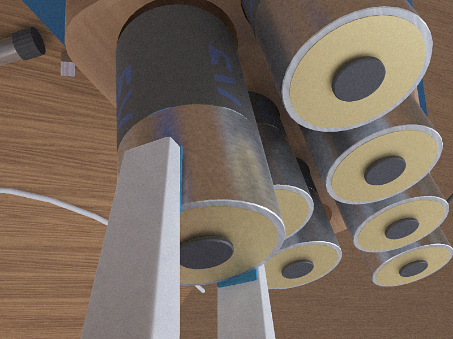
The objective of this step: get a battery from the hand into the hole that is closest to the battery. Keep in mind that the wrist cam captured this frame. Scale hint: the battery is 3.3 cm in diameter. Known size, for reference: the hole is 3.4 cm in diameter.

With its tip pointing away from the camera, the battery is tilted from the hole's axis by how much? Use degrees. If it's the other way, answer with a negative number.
-1

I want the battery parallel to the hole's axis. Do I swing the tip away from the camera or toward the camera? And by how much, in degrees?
1 degree away

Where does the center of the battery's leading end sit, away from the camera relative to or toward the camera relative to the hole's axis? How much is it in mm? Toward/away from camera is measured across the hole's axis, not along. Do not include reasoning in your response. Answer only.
0 mm

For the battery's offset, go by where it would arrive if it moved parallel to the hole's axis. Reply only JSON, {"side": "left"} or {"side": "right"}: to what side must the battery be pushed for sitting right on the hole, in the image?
{"side": "right"}

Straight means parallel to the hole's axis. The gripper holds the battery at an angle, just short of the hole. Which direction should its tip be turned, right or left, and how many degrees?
Left, 3 degrees

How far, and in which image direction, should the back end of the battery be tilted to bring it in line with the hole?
3° to the right

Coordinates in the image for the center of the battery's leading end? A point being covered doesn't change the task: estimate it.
(176,57)

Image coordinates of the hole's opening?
(178,51)

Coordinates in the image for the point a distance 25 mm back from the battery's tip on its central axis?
(185,120)

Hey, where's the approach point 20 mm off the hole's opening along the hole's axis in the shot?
(189,98)

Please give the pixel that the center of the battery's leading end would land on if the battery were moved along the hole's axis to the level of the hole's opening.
(175,53)

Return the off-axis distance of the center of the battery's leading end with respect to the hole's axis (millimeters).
1
